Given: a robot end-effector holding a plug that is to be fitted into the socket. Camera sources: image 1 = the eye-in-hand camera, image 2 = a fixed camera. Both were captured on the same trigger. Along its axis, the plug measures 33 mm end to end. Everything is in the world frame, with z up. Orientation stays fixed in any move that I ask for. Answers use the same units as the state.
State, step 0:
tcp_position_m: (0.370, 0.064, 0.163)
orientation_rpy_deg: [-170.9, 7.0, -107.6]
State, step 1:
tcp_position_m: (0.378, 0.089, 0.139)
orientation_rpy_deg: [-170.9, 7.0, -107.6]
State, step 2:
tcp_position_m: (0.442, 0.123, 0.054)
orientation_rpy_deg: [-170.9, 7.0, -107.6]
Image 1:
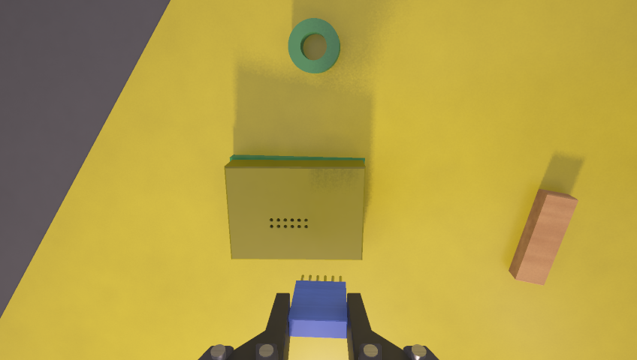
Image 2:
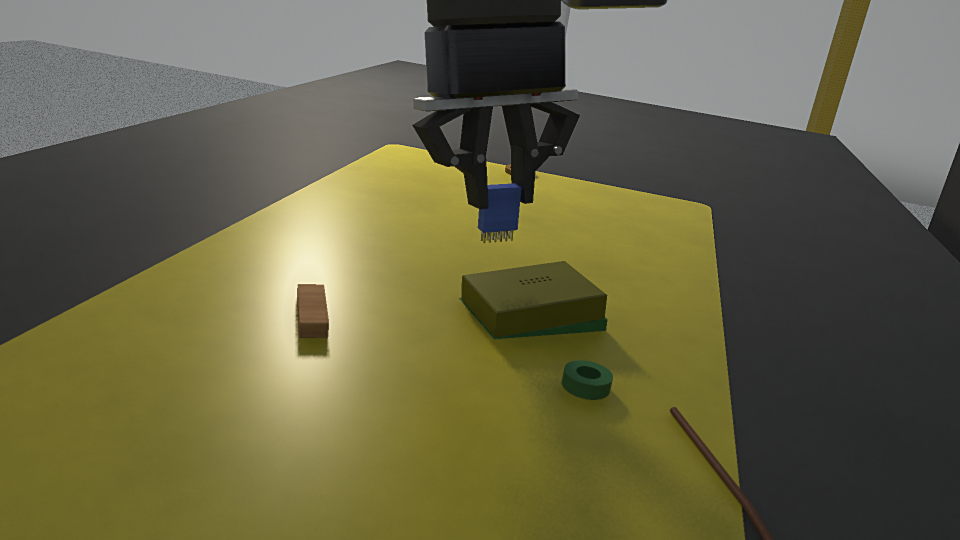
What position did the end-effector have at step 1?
(0.378, 0.089, 0.139)
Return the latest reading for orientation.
[-170.9, 7.0, -107.6]
